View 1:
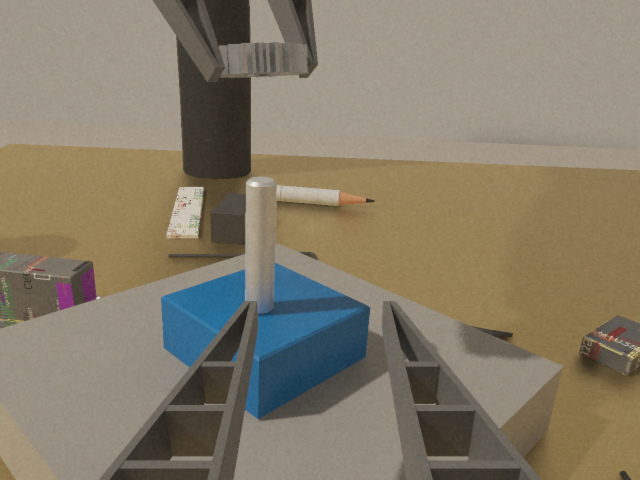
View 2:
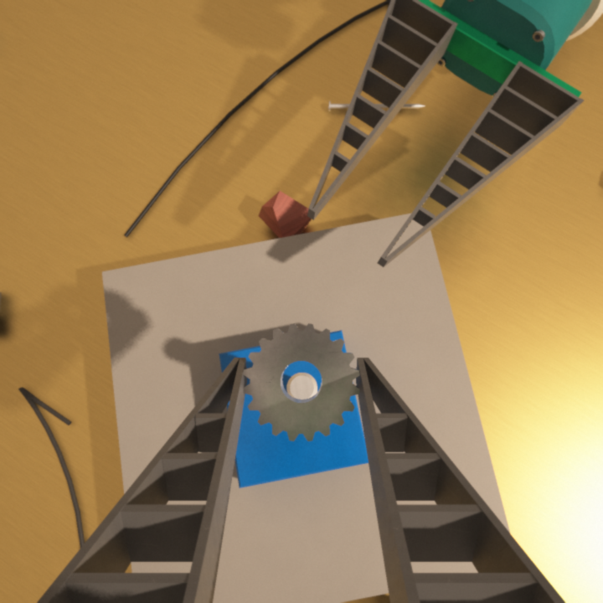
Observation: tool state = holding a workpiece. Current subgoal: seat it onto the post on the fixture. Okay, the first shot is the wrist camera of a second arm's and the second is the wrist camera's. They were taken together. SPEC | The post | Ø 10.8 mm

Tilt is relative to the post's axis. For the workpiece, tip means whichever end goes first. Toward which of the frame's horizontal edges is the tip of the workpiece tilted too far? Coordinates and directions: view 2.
Toward the top edge

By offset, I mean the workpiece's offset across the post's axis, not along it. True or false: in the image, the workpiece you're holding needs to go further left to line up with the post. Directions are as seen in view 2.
True
